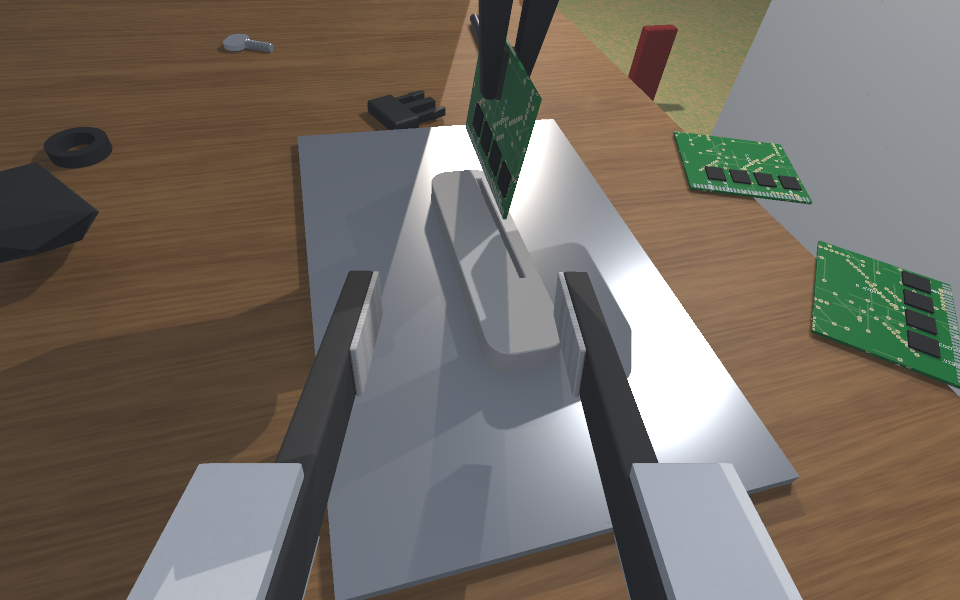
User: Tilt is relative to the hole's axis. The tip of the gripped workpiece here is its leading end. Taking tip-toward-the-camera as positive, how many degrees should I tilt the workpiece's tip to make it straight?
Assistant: 4 degrees

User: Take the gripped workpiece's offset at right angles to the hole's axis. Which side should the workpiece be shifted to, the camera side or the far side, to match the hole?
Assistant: The camera side, 31.3 mm.

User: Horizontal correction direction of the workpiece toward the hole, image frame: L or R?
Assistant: R

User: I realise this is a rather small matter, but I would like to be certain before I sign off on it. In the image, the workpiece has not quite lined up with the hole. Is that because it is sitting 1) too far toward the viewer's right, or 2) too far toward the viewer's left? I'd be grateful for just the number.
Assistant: 2

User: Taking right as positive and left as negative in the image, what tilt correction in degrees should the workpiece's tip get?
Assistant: 6°

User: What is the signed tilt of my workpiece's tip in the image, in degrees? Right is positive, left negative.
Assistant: -6°
